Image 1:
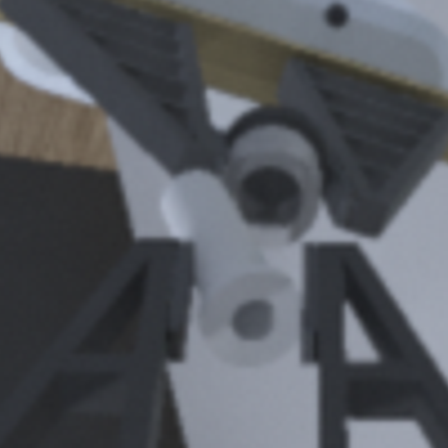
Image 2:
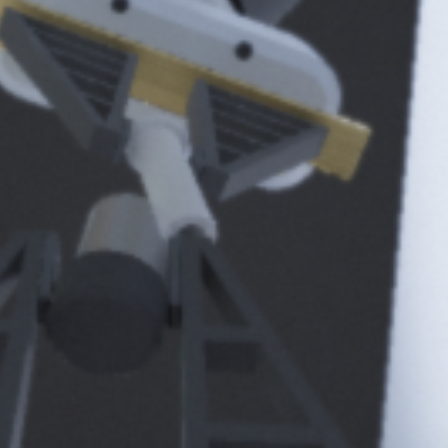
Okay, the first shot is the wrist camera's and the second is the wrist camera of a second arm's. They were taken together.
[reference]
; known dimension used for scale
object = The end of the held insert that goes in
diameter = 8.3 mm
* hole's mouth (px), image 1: (269, 199)
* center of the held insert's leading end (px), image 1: (194, 201)
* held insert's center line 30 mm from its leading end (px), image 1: (251, 314)
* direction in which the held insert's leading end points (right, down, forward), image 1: [-0.25, -0.35, 0.90]
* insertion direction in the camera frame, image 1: [0.02, -0.20, 0.98]
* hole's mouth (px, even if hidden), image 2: (129, 229)
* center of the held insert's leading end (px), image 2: (190, 237)
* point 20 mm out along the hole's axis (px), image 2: (148, 159)
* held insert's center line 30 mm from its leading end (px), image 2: (155, 145)
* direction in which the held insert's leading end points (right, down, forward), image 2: [0.13, 0.46, -0.88]
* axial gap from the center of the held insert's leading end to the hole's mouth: 3.1 mm
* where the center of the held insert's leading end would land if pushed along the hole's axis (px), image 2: (188, 250)
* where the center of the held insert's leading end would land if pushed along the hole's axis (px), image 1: (196, 195)
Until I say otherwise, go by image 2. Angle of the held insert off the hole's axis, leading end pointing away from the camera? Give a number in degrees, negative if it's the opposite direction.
-6
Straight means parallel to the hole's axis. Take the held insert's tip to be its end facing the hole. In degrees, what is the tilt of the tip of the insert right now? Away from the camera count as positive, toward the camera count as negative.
-6°
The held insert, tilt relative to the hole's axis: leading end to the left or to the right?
right
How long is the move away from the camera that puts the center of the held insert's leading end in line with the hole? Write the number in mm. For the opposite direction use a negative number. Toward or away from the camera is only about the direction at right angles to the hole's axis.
-1.3
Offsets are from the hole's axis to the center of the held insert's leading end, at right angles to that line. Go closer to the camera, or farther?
Closer.
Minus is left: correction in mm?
-9.3 mm
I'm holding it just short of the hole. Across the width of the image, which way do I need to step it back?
To the left.
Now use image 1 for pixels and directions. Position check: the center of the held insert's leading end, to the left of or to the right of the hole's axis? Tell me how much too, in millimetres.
left, 9.3 mm
